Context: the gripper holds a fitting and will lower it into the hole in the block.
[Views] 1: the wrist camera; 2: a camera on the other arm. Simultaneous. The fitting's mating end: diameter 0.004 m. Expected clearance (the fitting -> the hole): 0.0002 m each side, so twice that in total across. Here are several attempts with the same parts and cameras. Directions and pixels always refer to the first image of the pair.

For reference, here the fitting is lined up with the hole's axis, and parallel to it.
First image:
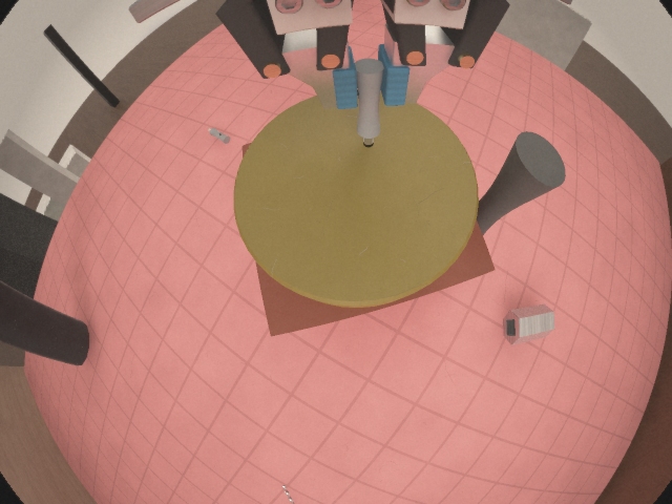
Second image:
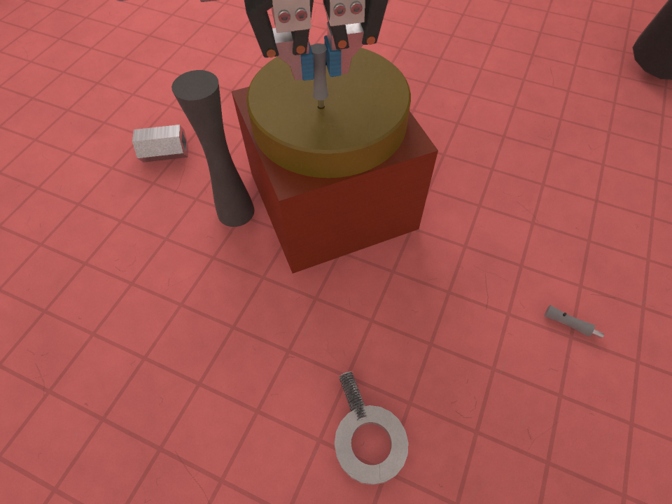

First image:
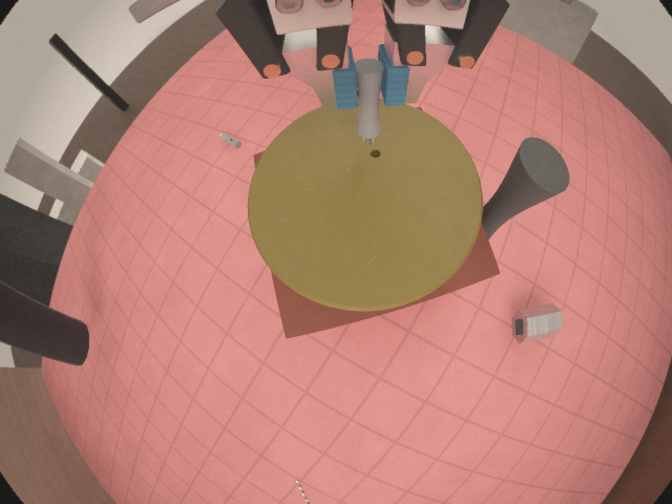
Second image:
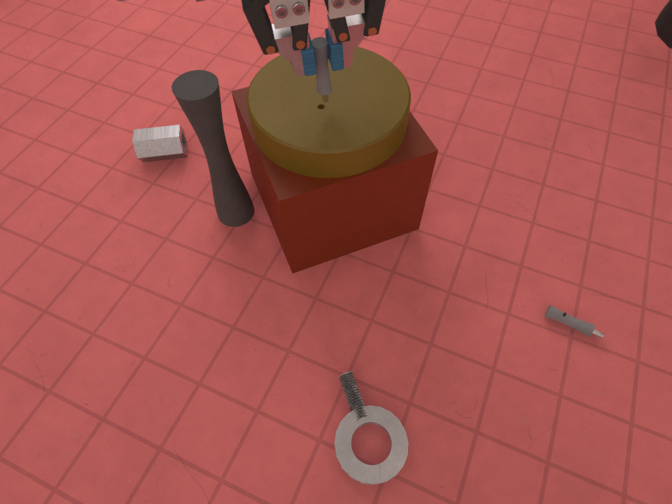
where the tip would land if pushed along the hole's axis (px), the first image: x=368, y=150
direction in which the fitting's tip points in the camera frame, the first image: [0.09, 0.26, 0.96]

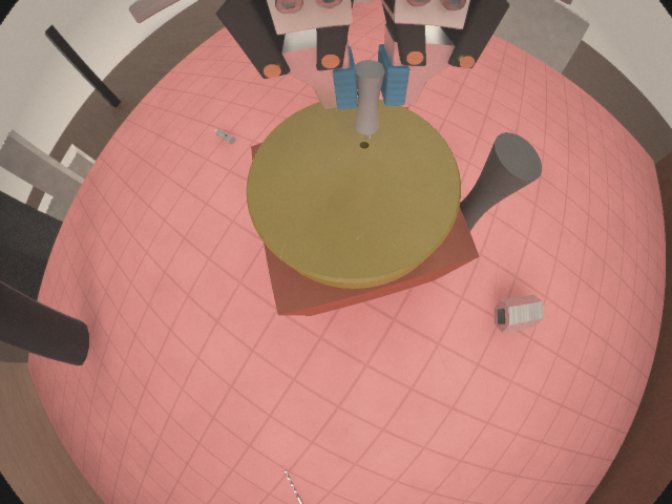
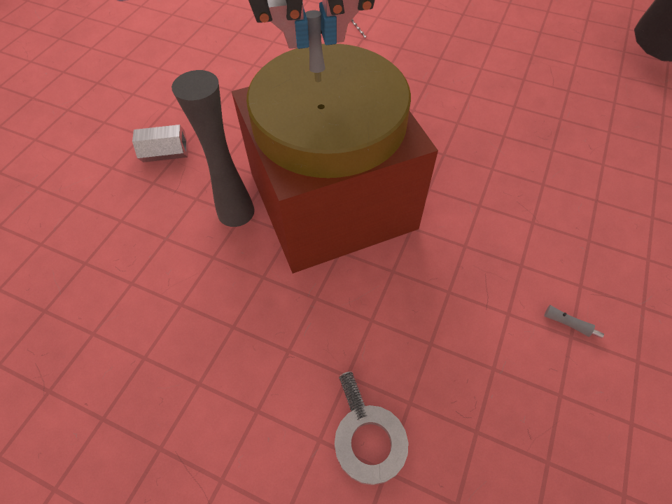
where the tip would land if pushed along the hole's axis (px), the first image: x=366, y=155
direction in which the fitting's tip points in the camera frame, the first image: [0.06, 0.14, 0.99]

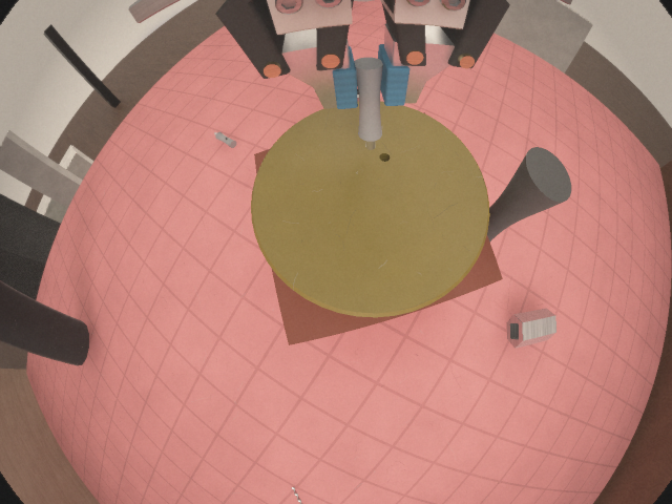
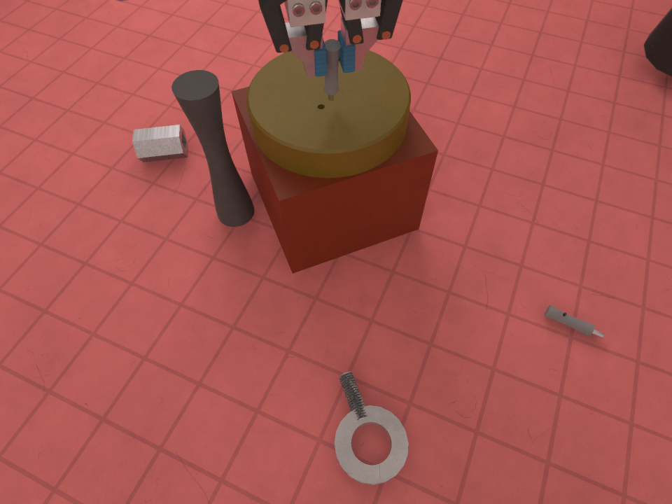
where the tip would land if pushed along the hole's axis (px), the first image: x=370, y=155
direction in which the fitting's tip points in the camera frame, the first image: [0.11, 0.37, 0.92]

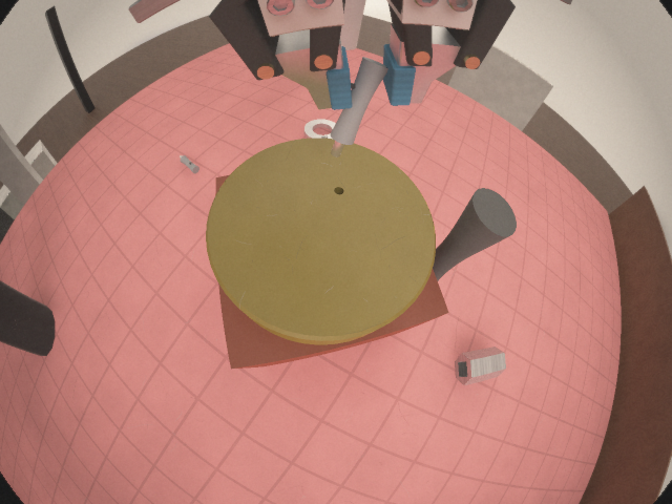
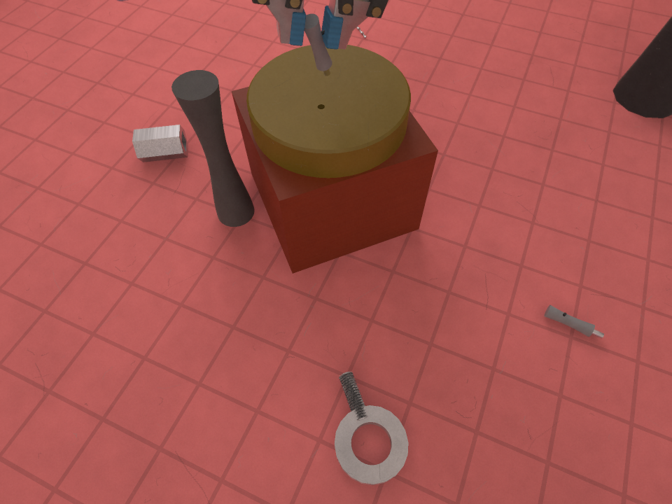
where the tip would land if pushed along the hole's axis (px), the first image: x=329, y=191
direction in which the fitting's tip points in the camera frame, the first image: [-0.34, 0.58, 0.74]

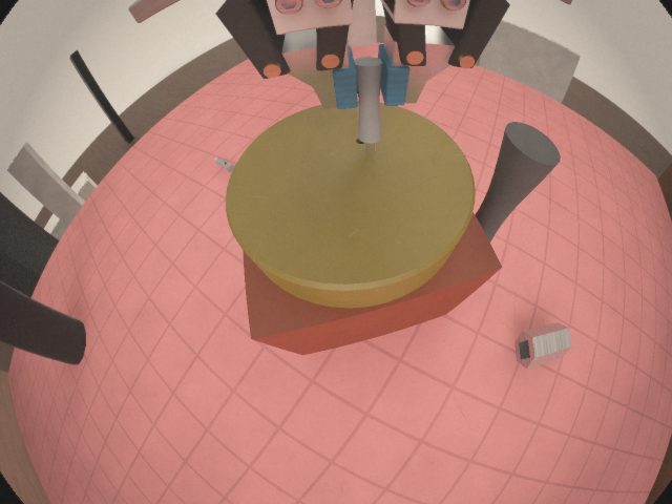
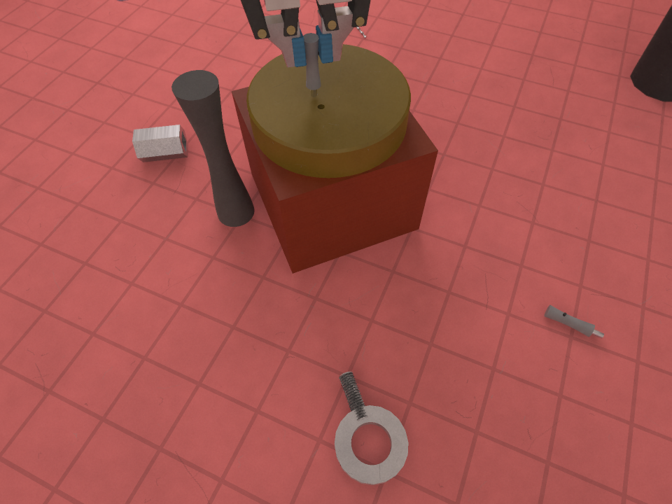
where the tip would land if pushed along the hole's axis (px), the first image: x=370, y=154
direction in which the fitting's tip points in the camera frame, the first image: [0.10, 0.46, 0.88]
